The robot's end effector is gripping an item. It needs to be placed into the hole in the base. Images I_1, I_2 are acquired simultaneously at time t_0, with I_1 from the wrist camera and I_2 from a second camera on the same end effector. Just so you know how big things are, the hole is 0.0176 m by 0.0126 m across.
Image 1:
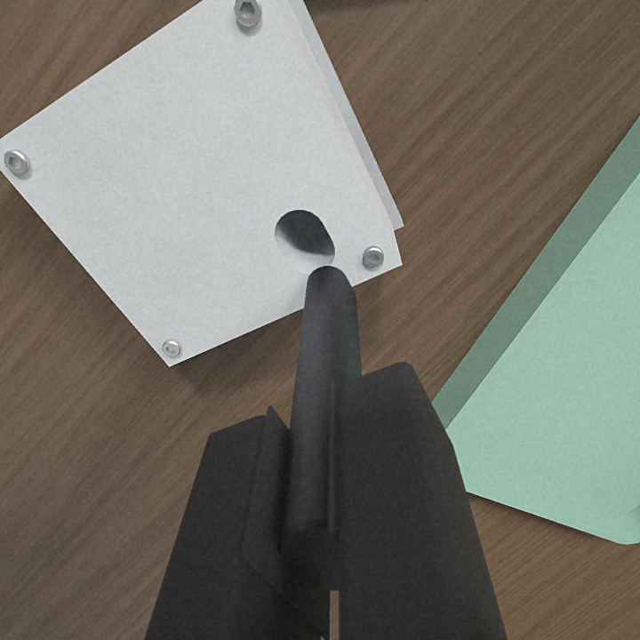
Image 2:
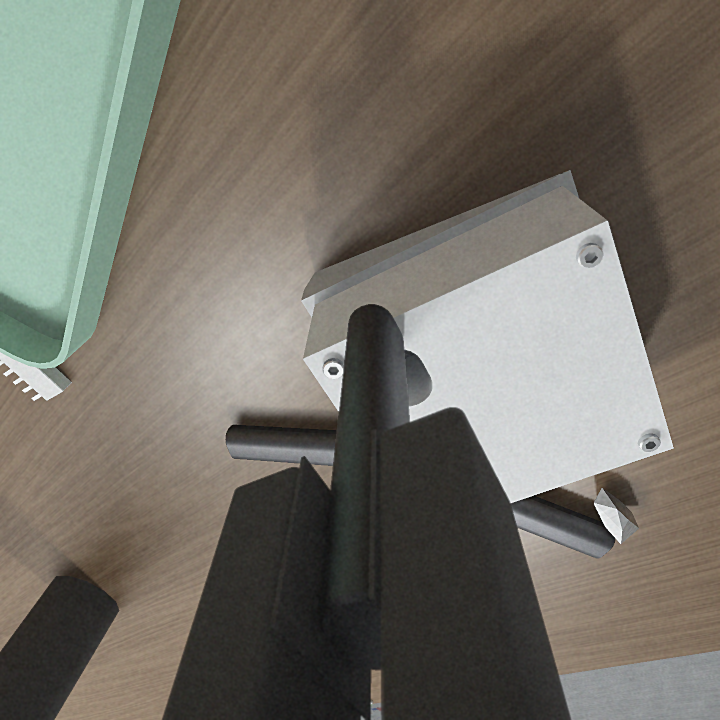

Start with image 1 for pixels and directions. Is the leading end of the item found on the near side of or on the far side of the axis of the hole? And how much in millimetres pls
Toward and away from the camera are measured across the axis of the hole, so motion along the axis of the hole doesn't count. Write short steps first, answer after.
Image 1: leading end at (331, 290), hole at (305, 242)
Image 2: leading end at (376, 331), hole at (402, 378)
Let g be the gap along the axis, d the offset away from image 1's camera, and s the offset to the right in image 1
s ≈ 8.0 mm
In image 1 it looks 10.9 mm out along the axis: 0.39 g + 0.92 d - 0.08 s = 10.9
In image 2 it looks -11.4 mm out along the axis: 0.55 g - 0.81 d - 0.17 s = -11.4
Solving: g = 0.1 mm, d = 12.5 mm
Answer: far side, 12.5 mm
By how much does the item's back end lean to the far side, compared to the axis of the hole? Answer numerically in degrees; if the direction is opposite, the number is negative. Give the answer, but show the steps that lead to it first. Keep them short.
Leading end at (331, 290)
50 mm back along its center line: (329, 430)
If it were straight, that would be at (326, 431)
The difference has a component of 1.5 px to the near side
At about 4.25 px/mm, that's 1.5 / 4.25 = 0.4 mm
Its back end leans asin(0.4 / 50) = 0° that way
Answer: 0
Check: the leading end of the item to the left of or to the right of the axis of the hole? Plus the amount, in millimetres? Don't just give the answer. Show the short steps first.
Leading end at (331, 290), hole at (305, 242)
Gap along the axis ≈ 0.2 mm
Pushed straight in, it lands at (331, 290)
Its miss has a component of 31.3 px right
Scale that way ≈ 3.93 px/mm
Offset = 31.3 / 3.93 = 8.0 mm
Answer: right, 8.0 mm
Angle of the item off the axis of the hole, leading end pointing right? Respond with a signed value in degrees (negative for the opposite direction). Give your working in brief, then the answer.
Leading end at (331, 290)
50 mm back along its center line: (329, 430)
If it were straight, that would be at (326, 431)
The difference has a component of 2.8 px right
At about 5.87 px/mm, that's 2.8 / 5.87 = 0.5 mm
Its back end leans asin(0.5 / 50) = 1° that way, so its leading end points left
Answer: -1
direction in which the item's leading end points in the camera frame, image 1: [0.02, -0.52, 0.85]
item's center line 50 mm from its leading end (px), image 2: (374, 490)
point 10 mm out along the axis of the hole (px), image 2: (405, 402)
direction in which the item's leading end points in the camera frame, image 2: [0.02, -0.52, 0.85]
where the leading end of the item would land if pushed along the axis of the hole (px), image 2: (376, 331)
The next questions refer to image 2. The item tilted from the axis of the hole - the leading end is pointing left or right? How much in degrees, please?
right, 1°
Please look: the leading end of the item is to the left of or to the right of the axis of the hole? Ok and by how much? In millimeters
left, 5.8 mm
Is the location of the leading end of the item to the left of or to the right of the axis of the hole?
left
